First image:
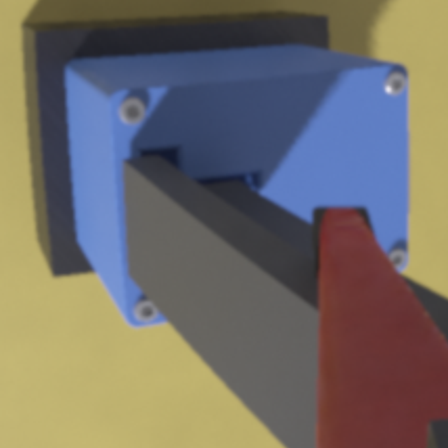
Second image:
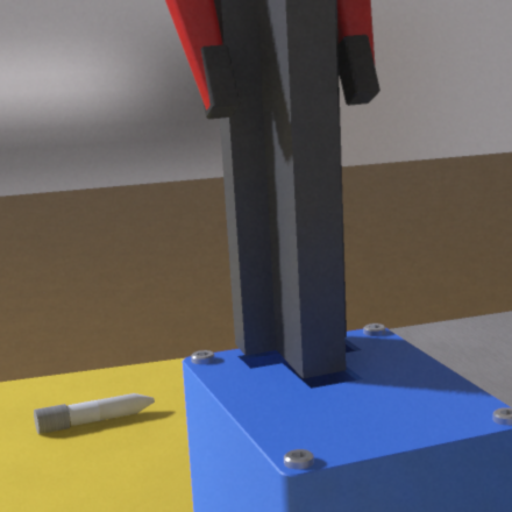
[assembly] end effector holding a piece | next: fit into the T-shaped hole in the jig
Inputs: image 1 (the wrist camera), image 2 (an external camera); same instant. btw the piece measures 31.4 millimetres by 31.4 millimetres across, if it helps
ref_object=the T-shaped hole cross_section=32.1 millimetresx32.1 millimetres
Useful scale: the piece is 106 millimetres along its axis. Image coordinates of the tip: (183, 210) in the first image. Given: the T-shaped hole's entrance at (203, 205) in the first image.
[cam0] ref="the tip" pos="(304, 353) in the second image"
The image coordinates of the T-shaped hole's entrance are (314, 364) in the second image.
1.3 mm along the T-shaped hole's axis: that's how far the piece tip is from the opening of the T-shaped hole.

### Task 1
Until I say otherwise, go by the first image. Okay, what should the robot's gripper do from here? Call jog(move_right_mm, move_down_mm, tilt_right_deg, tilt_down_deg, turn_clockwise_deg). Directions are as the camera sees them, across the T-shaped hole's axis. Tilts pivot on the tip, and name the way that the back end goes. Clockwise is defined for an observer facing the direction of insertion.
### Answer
jog(6.2, -0.6, -4, -2, -1)
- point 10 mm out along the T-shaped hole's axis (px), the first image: (217, 215)
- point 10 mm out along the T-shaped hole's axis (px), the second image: (312, 330)
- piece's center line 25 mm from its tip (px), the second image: (300, 270)
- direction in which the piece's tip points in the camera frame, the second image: [0.02, 0.93, 0.36]
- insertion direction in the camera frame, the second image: [0.02, 0.95, 0.30]
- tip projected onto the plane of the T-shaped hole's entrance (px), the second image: (304, 358)
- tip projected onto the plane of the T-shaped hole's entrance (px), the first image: (181, 209)
